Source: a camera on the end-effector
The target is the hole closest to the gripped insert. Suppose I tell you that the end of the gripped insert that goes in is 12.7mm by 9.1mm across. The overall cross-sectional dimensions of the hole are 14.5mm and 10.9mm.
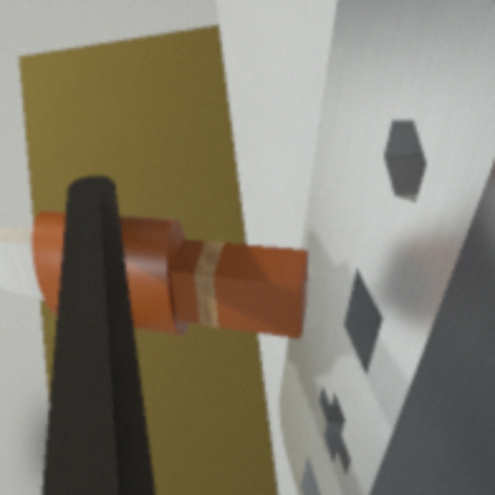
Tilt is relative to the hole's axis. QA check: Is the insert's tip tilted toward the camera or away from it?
The tip is tilted 18° toward the camera.
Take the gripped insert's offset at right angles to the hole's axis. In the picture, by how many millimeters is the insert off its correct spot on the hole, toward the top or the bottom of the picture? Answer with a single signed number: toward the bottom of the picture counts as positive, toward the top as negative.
-5.1 mm
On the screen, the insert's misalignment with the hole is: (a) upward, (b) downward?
(a) upward
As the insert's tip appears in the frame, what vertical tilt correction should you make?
Tip tilted up
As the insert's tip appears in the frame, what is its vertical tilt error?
Tip tilted down
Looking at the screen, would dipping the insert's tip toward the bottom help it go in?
No
